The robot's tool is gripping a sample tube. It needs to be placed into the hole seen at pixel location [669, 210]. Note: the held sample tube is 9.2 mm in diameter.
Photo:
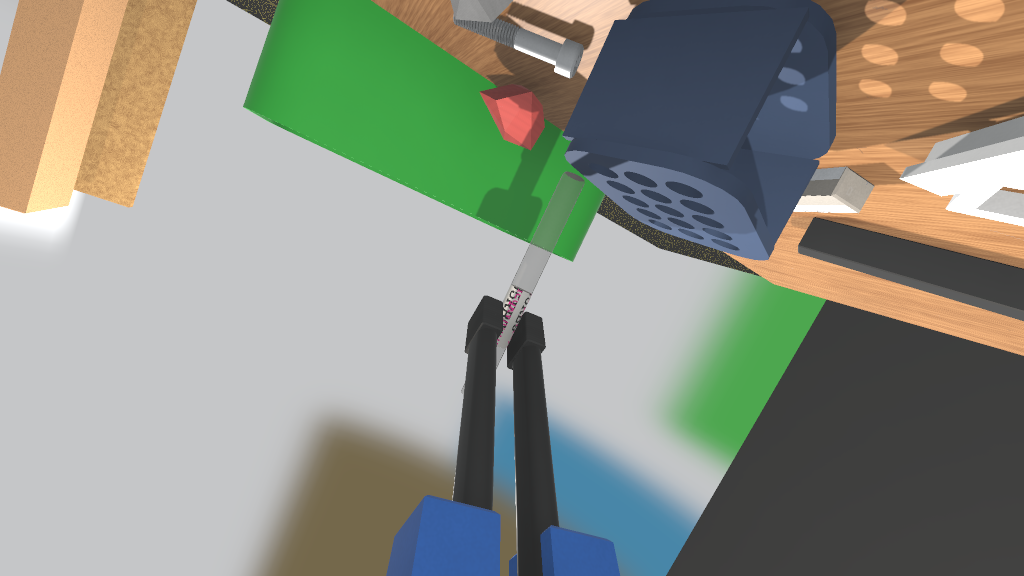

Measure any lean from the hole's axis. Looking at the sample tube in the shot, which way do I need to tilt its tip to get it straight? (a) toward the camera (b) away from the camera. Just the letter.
a

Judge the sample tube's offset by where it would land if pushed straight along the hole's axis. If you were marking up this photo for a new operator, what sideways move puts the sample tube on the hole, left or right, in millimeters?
Right, 37.5 mm
